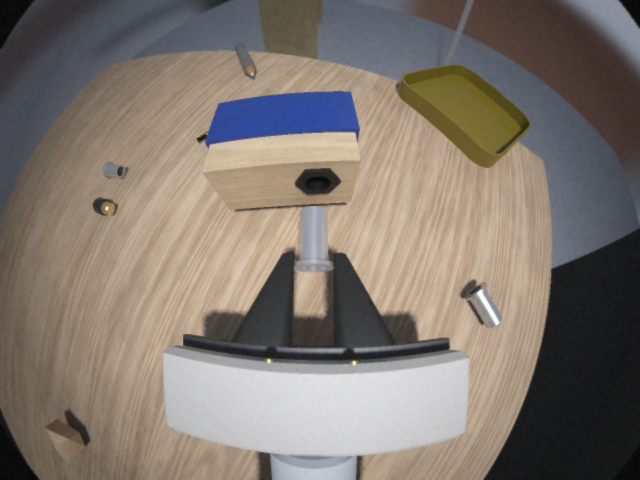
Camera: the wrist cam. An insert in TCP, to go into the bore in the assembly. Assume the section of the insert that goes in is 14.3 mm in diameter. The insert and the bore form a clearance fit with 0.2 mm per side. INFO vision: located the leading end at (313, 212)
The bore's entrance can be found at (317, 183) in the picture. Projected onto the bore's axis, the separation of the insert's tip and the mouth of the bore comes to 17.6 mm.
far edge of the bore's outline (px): (318, 190)
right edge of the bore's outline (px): (331, 183)
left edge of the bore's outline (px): (304, 184)
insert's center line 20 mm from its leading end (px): (313, 248)
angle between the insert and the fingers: 1 deg
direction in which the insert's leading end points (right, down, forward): [-0.02, -0.94, 0.35]
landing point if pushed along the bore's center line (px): (312, 184)
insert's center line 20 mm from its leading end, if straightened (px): (315, 248)

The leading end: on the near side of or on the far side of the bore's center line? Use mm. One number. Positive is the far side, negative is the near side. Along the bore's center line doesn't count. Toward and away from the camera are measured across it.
1

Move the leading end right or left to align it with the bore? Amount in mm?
3 mm right

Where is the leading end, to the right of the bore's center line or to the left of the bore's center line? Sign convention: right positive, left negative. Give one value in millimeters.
-3

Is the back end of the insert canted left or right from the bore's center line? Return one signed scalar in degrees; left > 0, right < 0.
3
